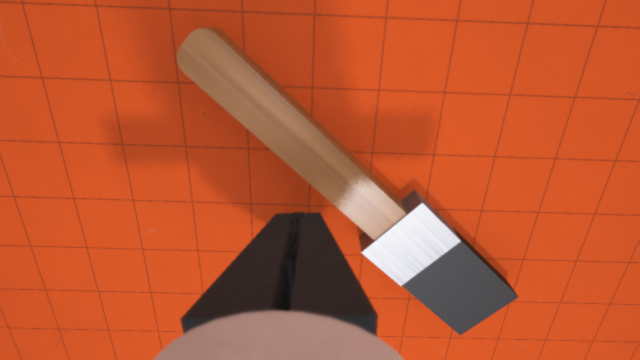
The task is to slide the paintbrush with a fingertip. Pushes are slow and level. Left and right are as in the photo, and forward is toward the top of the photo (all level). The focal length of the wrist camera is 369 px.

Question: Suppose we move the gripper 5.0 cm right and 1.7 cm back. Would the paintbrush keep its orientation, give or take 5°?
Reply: No.
